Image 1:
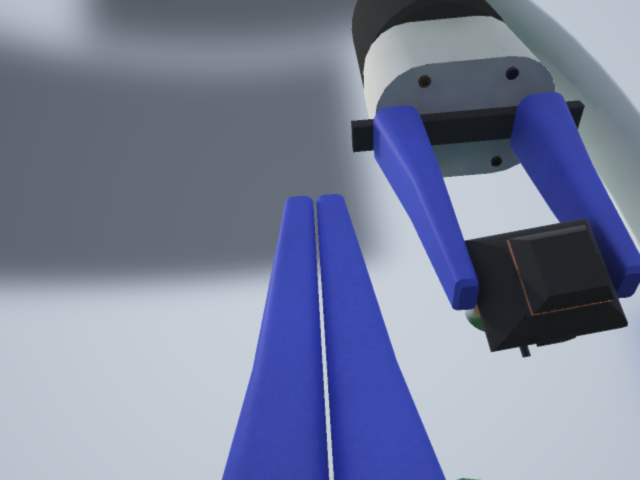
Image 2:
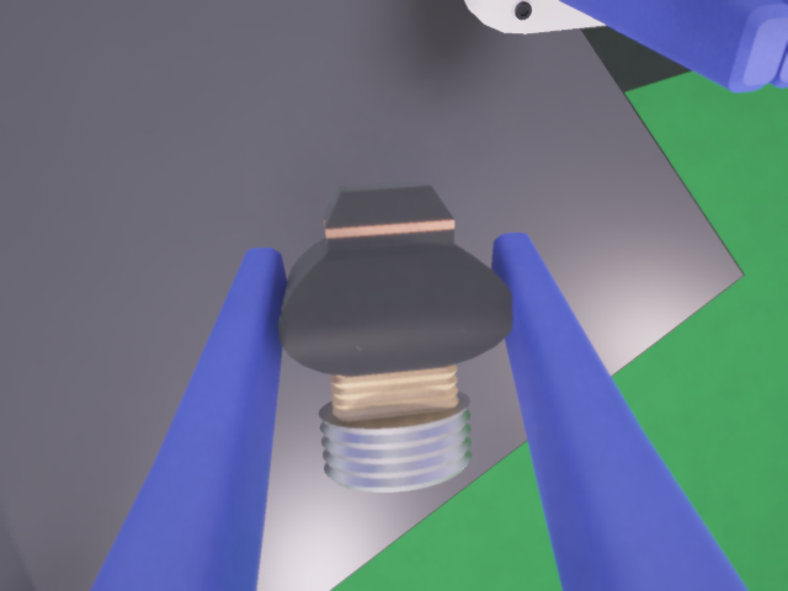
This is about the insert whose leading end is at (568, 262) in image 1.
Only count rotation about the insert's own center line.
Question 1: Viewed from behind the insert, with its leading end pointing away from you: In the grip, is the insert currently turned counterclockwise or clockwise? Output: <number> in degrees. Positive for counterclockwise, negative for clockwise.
-6.2
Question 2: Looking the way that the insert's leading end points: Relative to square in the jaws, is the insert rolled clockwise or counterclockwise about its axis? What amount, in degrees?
Clockwise, 6.2°
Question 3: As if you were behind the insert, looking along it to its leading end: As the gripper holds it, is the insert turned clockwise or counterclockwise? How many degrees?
Clockwise, 6.2°
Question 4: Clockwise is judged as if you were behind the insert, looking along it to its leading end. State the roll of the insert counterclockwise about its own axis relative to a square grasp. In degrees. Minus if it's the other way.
-6.2
